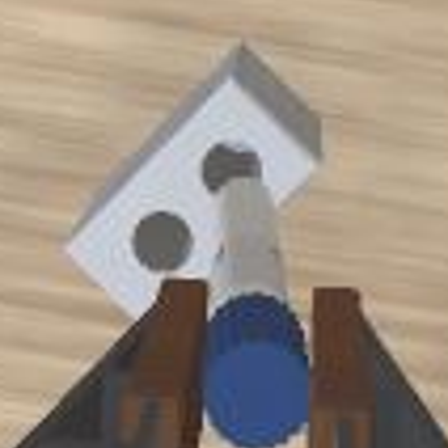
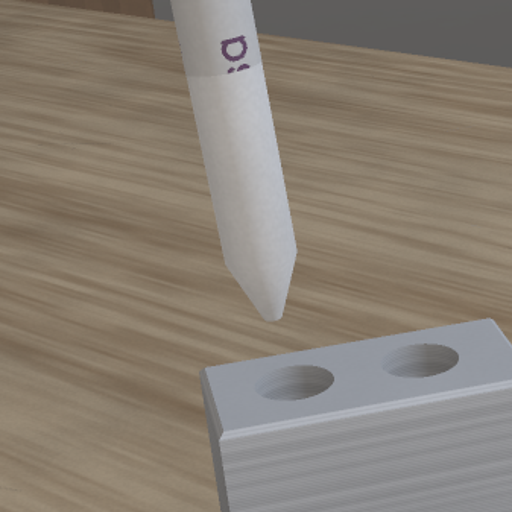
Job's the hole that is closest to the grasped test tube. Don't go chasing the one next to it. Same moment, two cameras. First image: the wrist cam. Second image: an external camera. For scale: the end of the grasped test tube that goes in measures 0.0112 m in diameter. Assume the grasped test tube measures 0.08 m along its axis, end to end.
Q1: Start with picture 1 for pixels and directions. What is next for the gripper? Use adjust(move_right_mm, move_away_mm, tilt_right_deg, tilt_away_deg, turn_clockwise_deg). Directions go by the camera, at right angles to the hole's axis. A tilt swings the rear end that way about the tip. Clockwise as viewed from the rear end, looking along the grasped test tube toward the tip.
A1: adjust(-2.7, 0.4, -5, 1, 0)
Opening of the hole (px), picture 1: (231, 171)
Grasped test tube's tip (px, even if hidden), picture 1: (242, 189)
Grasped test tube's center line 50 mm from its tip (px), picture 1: (250, 296)
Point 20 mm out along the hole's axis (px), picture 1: (224, 204)
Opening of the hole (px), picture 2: (294, 382)
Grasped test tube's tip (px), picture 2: (273, 317)
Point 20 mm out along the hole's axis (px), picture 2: (279, 264)
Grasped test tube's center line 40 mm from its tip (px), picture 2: (223, 63)
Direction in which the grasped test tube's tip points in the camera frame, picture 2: [0.15, 0.90, 0.40]
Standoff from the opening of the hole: 10.6 mm
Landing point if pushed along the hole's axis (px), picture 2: (281, 379)
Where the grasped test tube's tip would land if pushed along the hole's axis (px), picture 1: (245, 172)
